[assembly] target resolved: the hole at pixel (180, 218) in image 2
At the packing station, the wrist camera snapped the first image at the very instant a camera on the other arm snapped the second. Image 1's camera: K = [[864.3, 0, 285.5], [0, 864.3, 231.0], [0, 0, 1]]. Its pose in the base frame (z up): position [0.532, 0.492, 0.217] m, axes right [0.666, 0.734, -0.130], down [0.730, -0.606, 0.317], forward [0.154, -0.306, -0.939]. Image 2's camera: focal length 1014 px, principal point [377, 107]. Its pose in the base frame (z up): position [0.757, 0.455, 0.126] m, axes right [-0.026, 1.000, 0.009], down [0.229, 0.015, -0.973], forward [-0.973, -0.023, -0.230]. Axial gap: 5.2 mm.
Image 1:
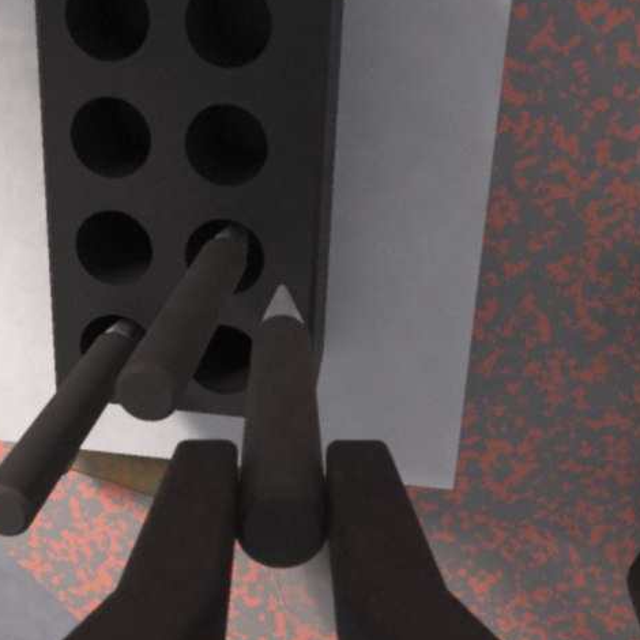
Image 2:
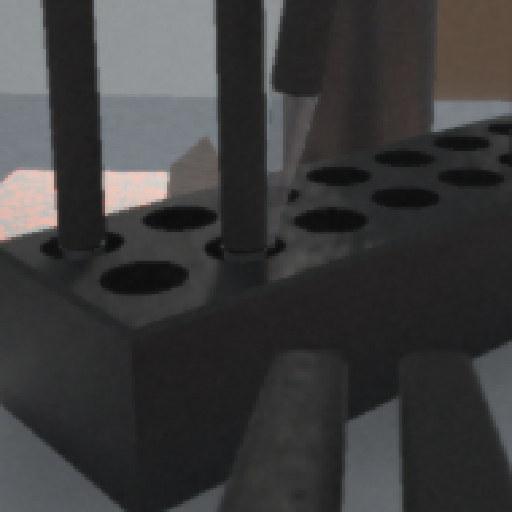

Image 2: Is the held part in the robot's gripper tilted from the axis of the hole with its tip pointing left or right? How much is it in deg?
9.8° left
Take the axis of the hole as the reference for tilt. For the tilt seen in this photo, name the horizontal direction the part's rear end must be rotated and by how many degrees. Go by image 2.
Left, 9.8°
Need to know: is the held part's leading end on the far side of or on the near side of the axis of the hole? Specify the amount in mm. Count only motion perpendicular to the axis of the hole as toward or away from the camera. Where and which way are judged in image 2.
33.0 mm to the near side
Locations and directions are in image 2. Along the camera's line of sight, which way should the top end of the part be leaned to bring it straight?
Away from the camera
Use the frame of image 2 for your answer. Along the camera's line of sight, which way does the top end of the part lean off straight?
Toward the camera
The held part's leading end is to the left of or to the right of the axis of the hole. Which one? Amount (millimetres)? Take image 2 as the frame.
18.4 mm right
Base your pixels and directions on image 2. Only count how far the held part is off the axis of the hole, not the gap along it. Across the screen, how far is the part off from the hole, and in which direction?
18.4 mm to the right
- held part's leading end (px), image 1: [282, 289]
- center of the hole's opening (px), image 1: [113, 248]
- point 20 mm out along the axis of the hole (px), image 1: [81, 282]
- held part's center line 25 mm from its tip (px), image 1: [282, 327]
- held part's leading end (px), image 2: [268, 244]
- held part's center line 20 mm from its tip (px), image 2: [285, 149]
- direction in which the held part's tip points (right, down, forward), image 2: [-0.18, 0.95, 0.24]
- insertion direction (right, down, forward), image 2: [-0.01, 0.97, 0.23]
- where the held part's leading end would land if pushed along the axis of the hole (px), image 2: [269, 269]
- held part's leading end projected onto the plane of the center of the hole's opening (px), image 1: [285, 279]
